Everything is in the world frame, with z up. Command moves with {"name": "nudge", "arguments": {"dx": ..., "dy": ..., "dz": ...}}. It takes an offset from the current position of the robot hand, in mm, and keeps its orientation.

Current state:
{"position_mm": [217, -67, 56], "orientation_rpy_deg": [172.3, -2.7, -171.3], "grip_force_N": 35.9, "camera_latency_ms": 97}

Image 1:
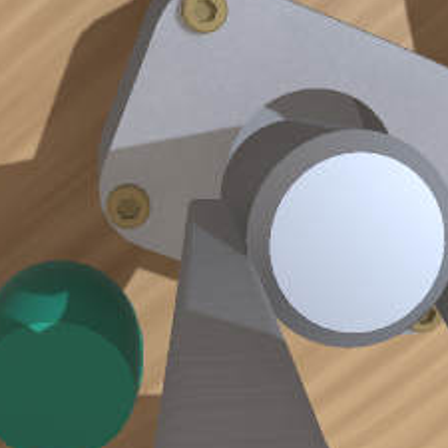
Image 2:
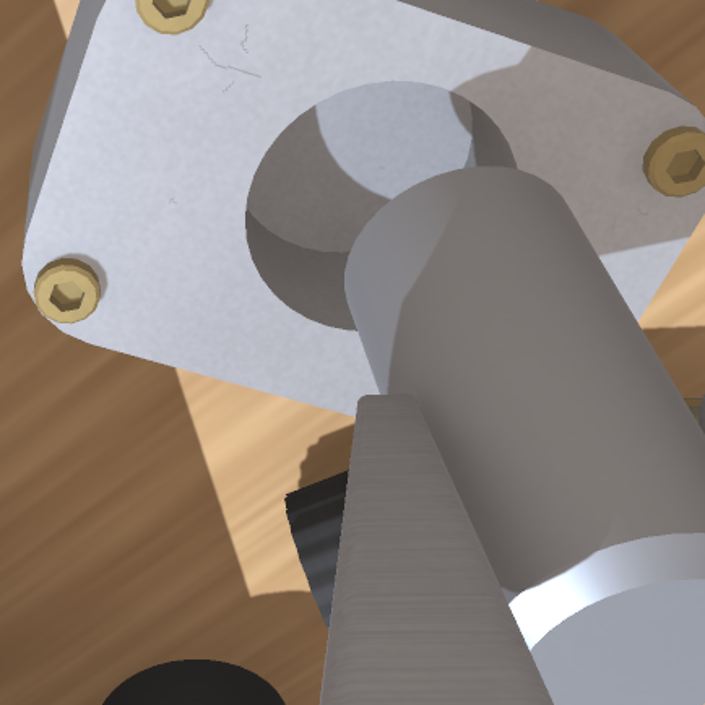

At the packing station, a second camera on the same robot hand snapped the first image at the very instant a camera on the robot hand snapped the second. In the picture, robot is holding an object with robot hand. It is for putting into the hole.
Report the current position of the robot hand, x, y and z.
[217, -67, 56]

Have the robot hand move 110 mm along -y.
{"name": "nudge", "arguments": {"dx": 0, "dy": -110, "dz": 0}}
